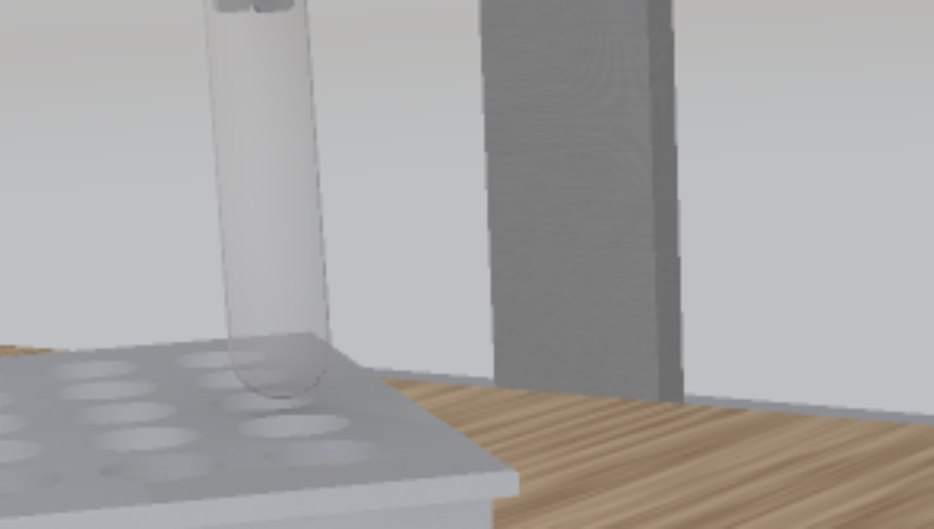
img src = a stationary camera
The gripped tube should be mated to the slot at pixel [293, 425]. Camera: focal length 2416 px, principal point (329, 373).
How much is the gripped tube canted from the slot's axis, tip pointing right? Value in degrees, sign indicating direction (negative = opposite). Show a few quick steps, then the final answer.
Tip at (283, 398)
50 mm back along its center line: (261, 84)
If it were straight, that would be at (266, 84)
The difference has a component of 5.2 px left
At about 6.35 px/mm, that's 5.2 / 6.35 = 0.8 mm
Its back end leans asin(0.8 / 50) = 1° that way, so its tip points right
Answer: 1

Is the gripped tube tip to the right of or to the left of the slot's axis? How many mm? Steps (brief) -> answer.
Tip at (283, 398), slot at (293, 425)
Gap along the axis ≈ 1.8 mm
Pushed straight in, it lands at (284, 409)
Its miss has a component of 8.1 px left
Scale that way ≈ 6.35 px/mm
Offset = 8.1 / 6.35 = 1.3 mm
Answer: Left, 1.3 mm

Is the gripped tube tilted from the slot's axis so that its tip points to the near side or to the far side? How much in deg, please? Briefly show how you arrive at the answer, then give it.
If it were straight, the gripped tube would be seen about 80° from end-on
It's seen about 83° from end-on
Its back end leans 83 - 80 = 3° to the far side, so its tip points to the near side
Answer: Near side, 3 degrees
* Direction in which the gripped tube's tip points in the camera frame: [0.07, 0.99, 0.11]
